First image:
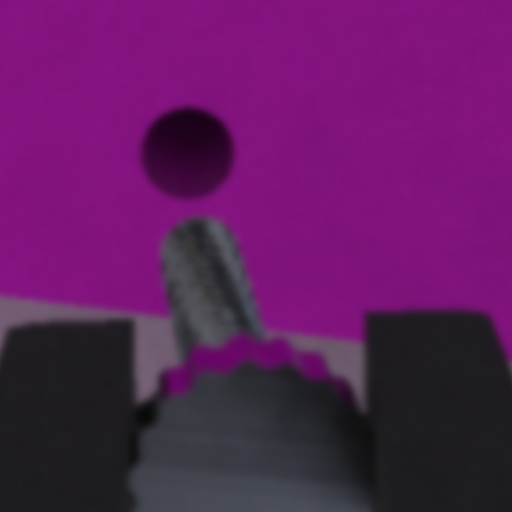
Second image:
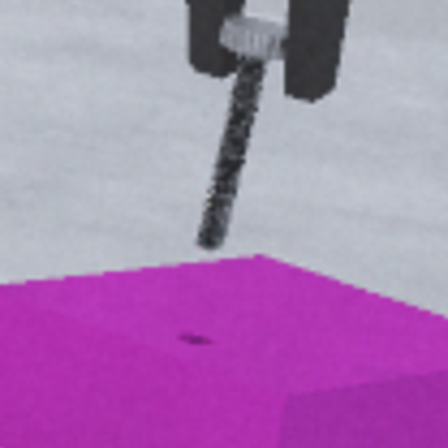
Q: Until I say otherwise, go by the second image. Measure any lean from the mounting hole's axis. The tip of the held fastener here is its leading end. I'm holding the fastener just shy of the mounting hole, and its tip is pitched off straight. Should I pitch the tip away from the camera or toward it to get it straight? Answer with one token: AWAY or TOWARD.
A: TOWARD

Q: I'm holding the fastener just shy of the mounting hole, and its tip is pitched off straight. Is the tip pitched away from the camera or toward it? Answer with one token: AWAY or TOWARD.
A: AWAY

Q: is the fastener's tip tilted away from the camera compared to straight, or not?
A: yes

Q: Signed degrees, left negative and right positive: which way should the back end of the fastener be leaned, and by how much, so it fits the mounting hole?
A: -4°

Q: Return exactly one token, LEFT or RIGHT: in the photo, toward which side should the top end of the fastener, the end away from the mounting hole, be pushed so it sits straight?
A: LEFT

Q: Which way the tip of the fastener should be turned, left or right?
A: It should be turned to the right.

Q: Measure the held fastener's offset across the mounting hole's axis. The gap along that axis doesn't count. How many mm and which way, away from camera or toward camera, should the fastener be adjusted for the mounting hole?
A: 1.7 mm away from the camera.

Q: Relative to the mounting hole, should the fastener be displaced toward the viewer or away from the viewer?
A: Away from the viewer

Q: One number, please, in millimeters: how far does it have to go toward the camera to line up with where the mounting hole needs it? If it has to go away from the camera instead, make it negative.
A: -1.7 mm
